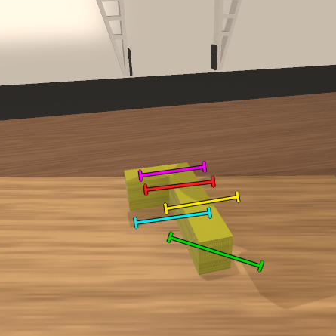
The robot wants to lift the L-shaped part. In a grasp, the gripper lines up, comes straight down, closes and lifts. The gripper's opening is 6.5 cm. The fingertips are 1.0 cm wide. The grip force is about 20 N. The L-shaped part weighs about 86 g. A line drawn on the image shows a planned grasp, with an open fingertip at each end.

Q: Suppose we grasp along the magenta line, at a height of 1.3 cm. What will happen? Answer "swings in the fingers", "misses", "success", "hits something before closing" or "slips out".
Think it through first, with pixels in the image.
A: Open fingertips: (140, 175) and (204, 166)
Way in: clear.
Between the pads: nothing. They close 0.9 cm to the side of it.
Answer: misses
